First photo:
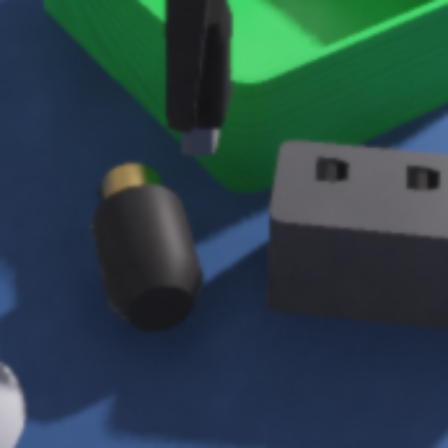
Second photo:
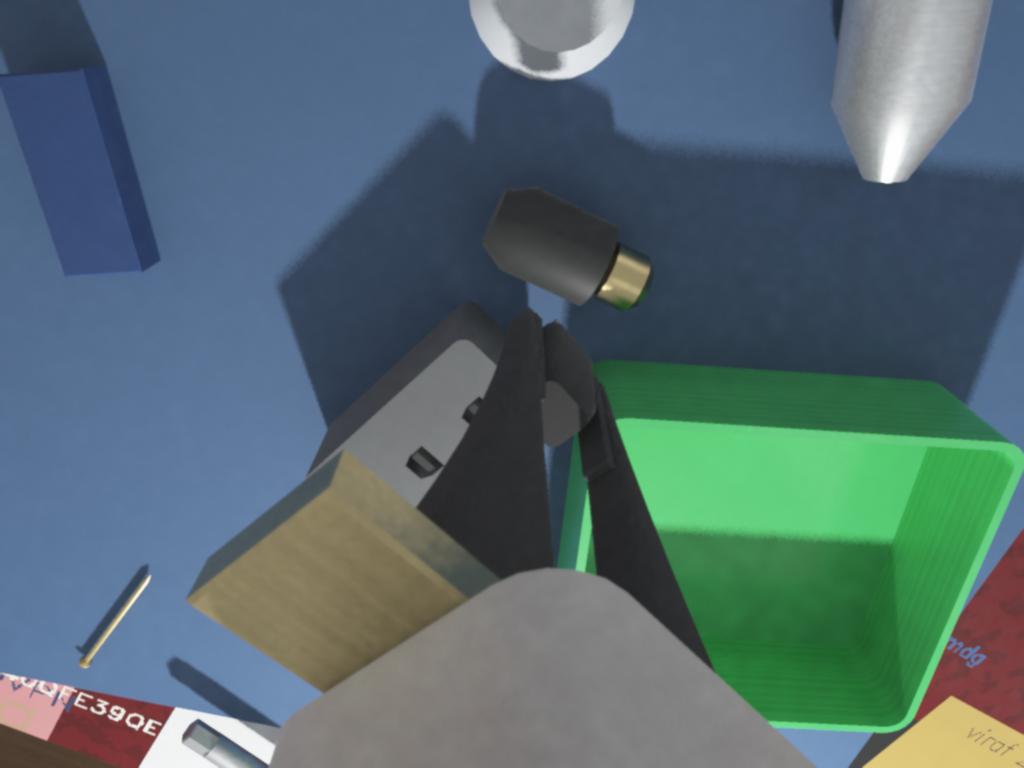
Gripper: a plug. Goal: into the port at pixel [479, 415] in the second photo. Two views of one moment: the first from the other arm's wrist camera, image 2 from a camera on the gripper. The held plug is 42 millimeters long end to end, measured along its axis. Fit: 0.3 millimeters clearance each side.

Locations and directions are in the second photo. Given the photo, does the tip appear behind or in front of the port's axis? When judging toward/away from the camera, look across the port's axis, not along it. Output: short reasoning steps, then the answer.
The second photo: tip at [555, 339], port at [479, 415]
The first photo: tip at [200, 144], port at [332, 169]
Let g be the gap along the axis, d the offset away from the second photo's camera, and s the offset to the right in the second photo
s ≈ 19.1 mm
In the second photo it looks -19.2 mm out along the axis: 0.47 g + 0.88 d - 0.09 s = -19.2
In the first photo it looks 3.5 mm out along the axis: 0.75 g + 0.48 d + 0.46 s = 3.5
Solving: g = 8.6 mm, d = -24.5 mm
Answer: In front
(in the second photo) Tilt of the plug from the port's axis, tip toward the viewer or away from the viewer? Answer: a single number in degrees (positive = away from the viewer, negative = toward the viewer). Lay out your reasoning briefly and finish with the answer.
If it were straight, the plug would be seen about 22° from end-on
It's seen about 19° from end-on
Its back end leans 22 - 19 = 3° toward the viewer, so its tip points away from the viewer
Answer: 3
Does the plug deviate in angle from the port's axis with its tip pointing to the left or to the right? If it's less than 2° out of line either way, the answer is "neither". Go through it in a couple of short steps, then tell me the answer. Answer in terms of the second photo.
Tip at [555, 339]
30 mm back along its center line: [553, 389]
If it were straight, that would be at [563, 396]
The difference has a component of 11.0 px to the left
At about 5.02 px/mm, that's 11.0 / 5.02 = 2.2 mm
Its back end leans asin(2.2 / 30) = 4° that way, so its tip points to the right
Answer: Right
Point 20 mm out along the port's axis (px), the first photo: [336, 104]
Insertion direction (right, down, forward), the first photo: [-0.02, 0.81, 0.59]
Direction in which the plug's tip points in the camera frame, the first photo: [-0.03, 0.76, 0.65]
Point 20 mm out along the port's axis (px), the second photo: [476, 455]
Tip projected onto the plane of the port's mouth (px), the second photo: [553, 326]
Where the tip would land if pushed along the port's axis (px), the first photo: [200, 172]
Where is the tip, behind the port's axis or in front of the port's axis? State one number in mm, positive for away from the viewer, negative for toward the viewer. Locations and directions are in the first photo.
-2.4
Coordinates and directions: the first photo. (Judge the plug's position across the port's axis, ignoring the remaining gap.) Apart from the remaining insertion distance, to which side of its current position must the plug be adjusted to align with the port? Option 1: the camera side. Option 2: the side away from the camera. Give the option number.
2
